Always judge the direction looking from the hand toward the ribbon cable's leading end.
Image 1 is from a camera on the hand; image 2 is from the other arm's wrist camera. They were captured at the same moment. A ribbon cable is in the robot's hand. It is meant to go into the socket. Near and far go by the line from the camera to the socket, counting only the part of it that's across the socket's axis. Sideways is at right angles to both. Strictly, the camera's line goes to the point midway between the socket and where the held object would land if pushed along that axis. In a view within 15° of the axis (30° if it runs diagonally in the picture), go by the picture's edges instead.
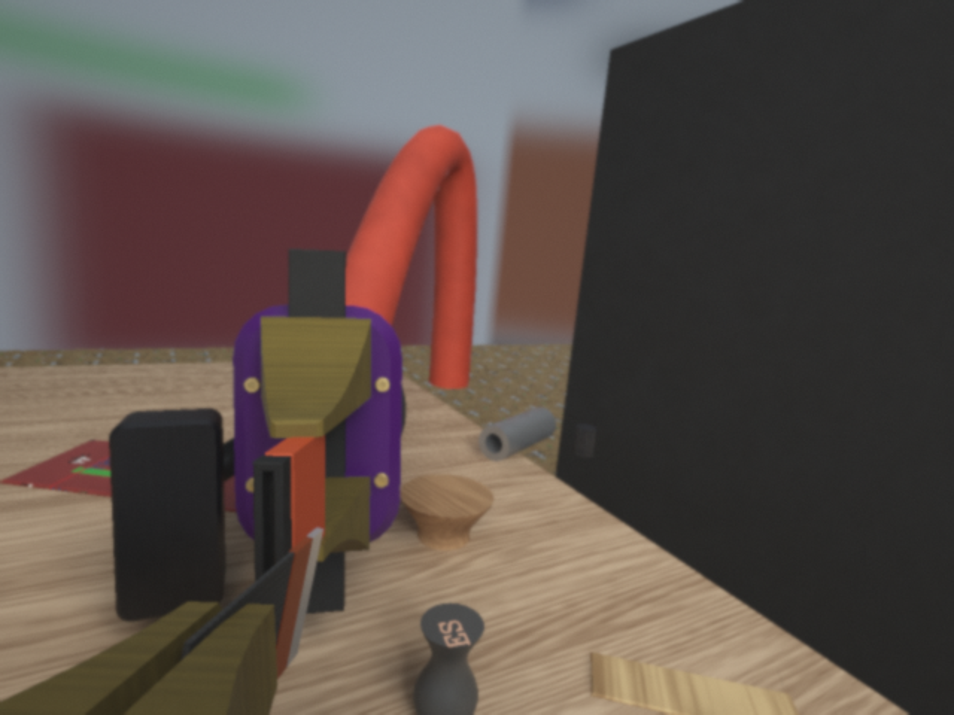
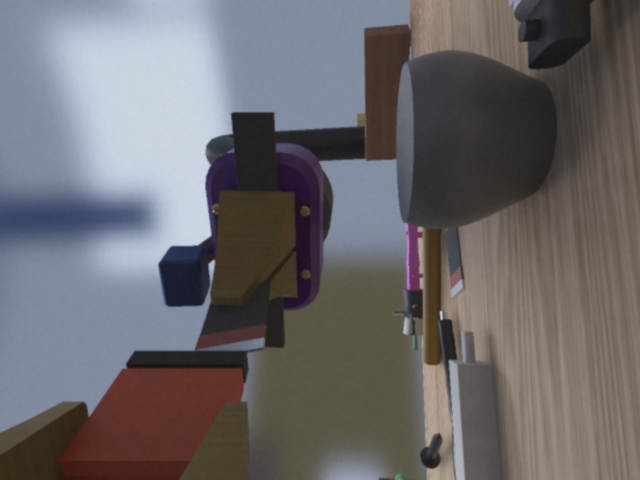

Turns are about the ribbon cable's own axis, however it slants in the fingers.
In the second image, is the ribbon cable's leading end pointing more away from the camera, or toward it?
toward

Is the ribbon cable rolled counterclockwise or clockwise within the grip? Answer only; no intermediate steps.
clockwise

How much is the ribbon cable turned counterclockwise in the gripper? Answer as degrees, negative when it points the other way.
-11
